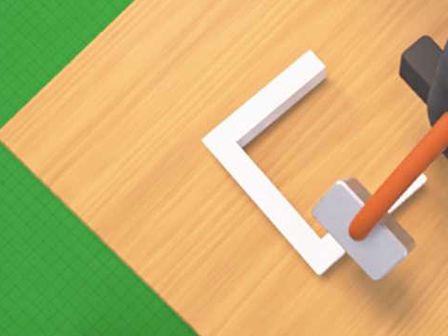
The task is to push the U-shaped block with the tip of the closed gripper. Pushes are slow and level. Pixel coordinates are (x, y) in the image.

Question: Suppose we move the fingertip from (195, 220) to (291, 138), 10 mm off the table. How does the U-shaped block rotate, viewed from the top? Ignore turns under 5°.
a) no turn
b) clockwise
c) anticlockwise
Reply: b
